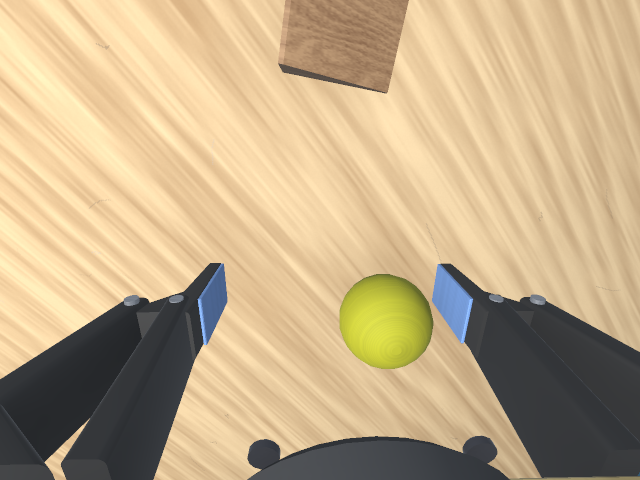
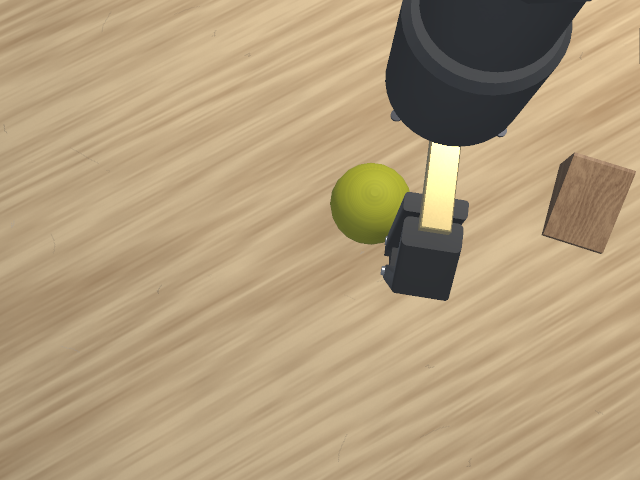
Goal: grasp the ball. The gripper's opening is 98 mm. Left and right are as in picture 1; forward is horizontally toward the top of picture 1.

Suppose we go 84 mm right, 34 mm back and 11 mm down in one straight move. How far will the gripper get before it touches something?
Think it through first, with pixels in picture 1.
Path of the gripper's tip: (331, 282) to (482, 326)
Height above the table: 23 mm to 12 mm
After 58 mm, a finger hits the ball at (340, 315).
Answer: About 58 mm
